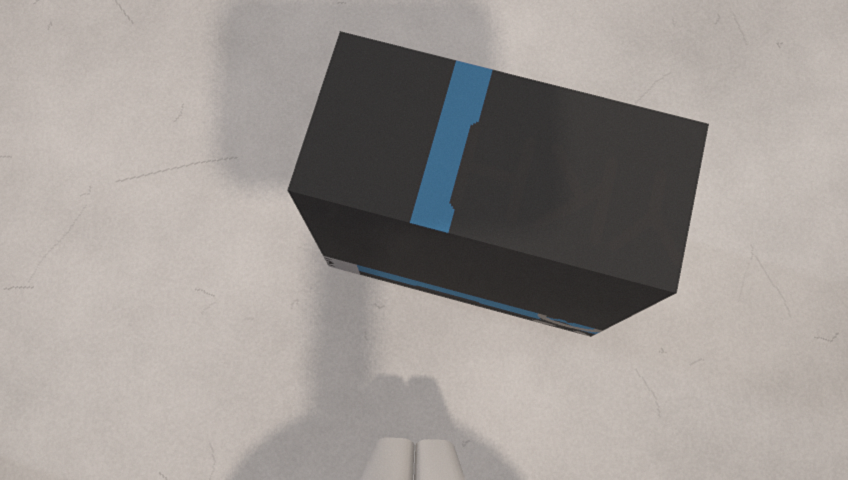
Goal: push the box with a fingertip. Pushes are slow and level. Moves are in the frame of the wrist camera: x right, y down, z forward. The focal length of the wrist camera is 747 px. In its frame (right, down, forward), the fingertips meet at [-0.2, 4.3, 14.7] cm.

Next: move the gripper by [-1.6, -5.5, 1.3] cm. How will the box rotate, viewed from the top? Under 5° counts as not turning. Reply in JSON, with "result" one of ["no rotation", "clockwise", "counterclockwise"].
{"result": "clockwise"}
